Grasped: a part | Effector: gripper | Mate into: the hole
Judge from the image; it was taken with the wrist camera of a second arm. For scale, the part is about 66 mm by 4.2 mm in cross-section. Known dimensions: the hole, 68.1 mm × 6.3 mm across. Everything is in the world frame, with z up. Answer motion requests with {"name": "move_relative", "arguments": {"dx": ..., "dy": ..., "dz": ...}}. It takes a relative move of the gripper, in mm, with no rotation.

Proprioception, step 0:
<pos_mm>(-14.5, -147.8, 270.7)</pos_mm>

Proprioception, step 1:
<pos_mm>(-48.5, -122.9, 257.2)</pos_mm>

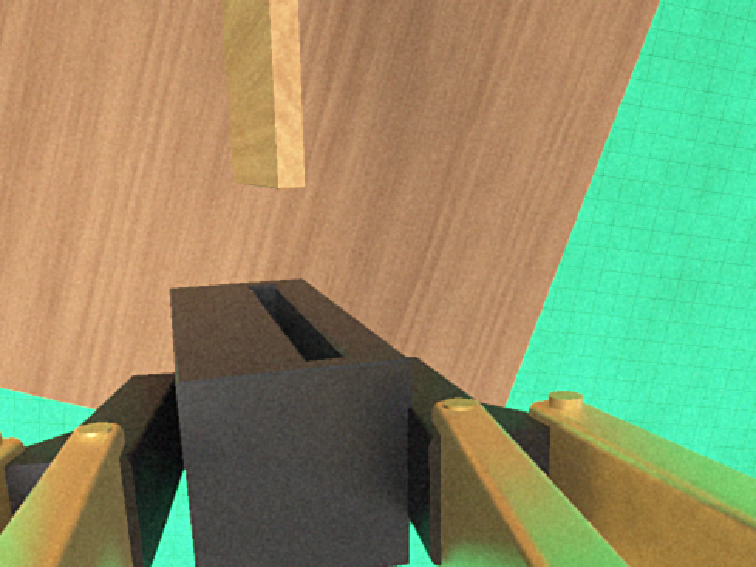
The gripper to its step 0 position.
{"name": "move_relative", "arguments": {"dx": 34.0, "dy": -24.9, "dz": 13.5}}
